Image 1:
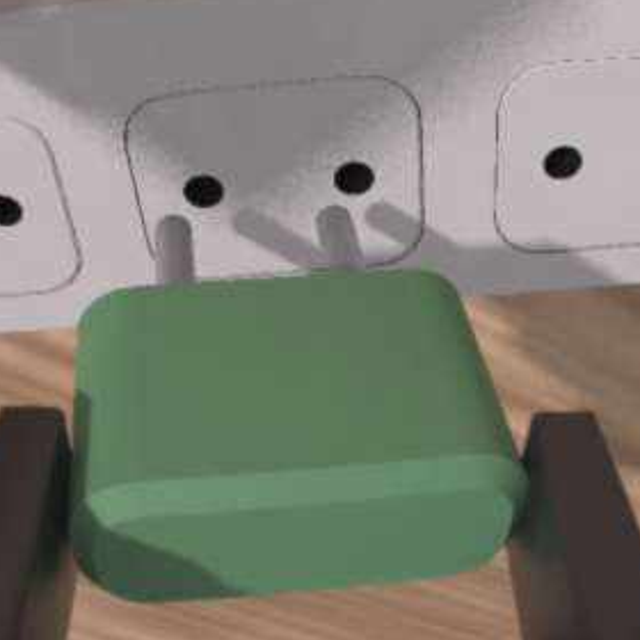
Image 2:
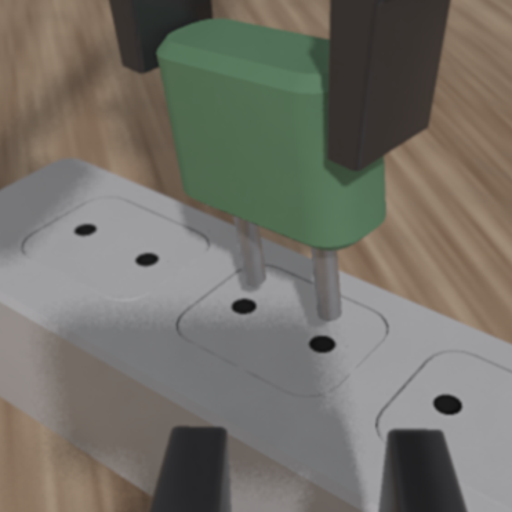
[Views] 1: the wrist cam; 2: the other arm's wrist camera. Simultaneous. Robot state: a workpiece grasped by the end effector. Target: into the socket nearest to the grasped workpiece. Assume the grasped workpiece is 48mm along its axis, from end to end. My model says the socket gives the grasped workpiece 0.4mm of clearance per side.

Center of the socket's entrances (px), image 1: (278, 185)
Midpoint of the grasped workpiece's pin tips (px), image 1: (253, 222)
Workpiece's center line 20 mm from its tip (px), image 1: (271, 334)
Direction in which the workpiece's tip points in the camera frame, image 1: [-0.11, -0.62, 0.78]
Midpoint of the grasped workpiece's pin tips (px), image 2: (291, 298)
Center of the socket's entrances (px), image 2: (282, 324)
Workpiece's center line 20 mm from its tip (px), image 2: (280, 203)
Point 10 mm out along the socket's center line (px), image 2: (281, 283)
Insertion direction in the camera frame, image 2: [0.00, 0.77, 0.64]
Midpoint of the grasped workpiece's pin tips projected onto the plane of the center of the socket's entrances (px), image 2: (291, 333)
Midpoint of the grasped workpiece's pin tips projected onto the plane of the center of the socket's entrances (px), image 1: (254, 180)
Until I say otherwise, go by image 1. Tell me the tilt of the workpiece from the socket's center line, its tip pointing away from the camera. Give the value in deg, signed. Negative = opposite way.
1
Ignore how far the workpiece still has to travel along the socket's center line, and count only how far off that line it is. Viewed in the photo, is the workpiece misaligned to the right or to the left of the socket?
Left
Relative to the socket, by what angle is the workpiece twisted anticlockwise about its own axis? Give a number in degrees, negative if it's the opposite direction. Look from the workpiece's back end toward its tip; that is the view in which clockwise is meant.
-7
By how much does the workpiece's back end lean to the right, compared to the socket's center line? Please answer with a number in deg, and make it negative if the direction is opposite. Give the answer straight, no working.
7
